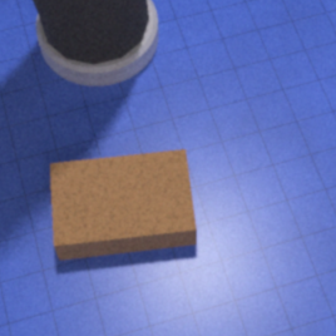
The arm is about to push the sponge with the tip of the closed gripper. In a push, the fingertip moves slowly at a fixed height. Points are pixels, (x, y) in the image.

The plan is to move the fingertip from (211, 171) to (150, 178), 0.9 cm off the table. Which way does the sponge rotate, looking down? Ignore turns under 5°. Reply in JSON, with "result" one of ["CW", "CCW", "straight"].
{"result": "CCW"}
